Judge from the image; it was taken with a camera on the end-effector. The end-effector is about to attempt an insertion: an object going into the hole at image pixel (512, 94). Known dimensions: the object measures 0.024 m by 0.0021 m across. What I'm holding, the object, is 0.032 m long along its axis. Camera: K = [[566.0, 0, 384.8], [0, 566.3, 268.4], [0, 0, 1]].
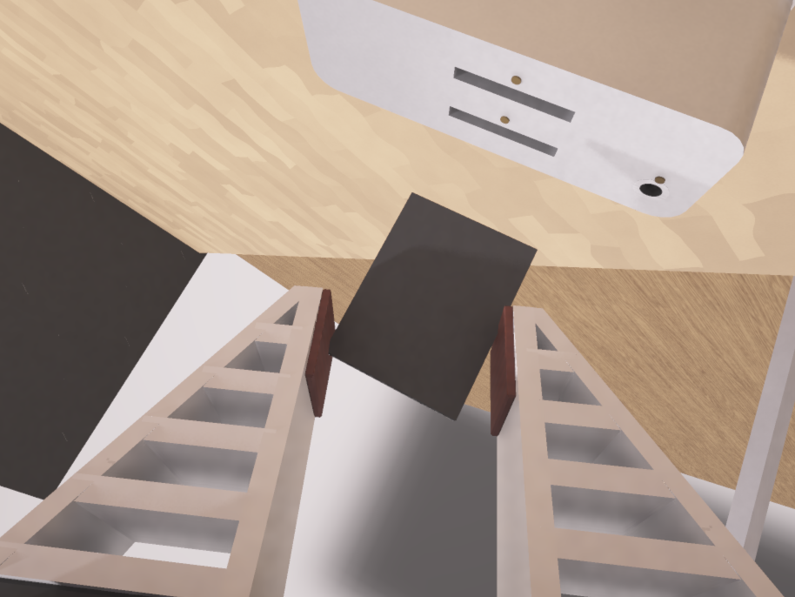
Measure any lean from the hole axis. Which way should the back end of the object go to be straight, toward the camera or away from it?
Toward the camera, by 4°.
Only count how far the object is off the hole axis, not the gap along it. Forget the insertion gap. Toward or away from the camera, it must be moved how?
Away from the camera
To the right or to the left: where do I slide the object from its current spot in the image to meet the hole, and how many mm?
To the left, 3.9 mm
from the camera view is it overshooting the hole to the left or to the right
to the right
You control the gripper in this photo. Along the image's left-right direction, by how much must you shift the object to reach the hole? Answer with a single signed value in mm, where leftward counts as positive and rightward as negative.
+3.9 mm
